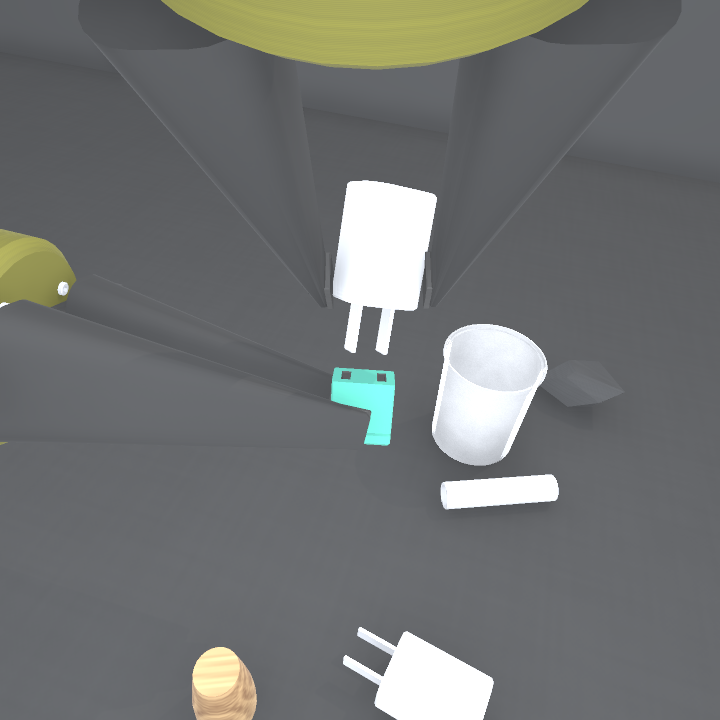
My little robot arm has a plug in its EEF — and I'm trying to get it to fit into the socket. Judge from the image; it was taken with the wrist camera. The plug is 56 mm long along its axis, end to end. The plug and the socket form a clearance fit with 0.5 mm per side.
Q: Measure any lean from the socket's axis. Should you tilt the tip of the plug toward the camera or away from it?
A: away
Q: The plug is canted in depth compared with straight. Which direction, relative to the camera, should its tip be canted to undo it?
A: Away from the camera
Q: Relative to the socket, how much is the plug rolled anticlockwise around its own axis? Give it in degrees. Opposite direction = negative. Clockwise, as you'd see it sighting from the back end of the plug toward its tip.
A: +27
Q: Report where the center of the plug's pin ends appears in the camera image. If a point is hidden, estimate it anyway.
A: (365, 352)
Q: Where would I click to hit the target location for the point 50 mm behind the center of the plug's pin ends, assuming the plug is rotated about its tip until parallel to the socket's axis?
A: (375, 206)
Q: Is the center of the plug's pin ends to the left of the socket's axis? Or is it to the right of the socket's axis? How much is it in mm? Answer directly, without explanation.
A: 0.0 mm
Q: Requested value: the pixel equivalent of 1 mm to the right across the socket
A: 2.8
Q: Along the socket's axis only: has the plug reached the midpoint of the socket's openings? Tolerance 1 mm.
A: No
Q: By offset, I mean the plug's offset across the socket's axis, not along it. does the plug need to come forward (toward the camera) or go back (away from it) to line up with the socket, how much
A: forward, 2.2 mm
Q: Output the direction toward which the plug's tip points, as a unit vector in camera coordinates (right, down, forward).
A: [-0.16, 0.96, 0.22]
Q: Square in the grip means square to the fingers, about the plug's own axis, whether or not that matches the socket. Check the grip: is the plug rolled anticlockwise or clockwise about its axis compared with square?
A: Anticlockwise
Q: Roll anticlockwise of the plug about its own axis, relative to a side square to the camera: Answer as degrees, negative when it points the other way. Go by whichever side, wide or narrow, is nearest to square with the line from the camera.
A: +28
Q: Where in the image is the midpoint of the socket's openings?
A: (363, 376)
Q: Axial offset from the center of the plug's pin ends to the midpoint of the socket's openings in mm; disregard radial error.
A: 8.4 mm
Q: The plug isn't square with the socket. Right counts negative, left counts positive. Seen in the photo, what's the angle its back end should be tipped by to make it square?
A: 5°
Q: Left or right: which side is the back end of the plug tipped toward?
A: Right
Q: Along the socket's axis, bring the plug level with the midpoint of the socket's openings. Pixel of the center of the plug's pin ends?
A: (364, 374)
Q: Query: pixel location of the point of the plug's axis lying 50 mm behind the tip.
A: (389, 208)
